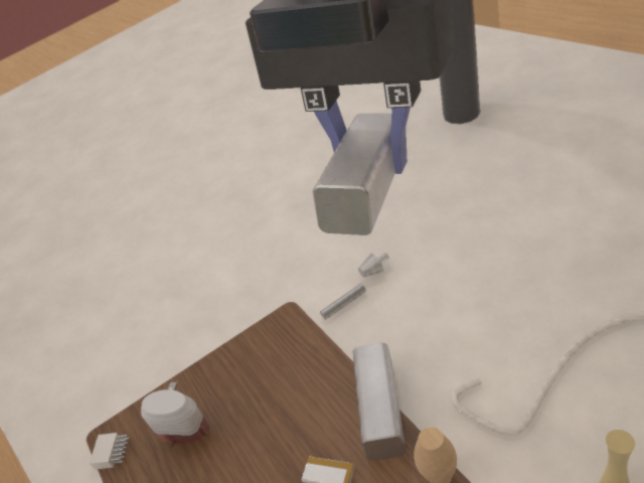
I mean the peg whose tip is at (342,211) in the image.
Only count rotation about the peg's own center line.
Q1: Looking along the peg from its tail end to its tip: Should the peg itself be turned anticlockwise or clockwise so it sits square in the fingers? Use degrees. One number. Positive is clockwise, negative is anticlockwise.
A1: 3
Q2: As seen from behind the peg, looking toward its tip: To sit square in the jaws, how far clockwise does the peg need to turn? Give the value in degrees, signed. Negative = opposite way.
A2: 3
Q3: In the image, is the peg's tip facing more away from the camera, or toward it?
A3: toward
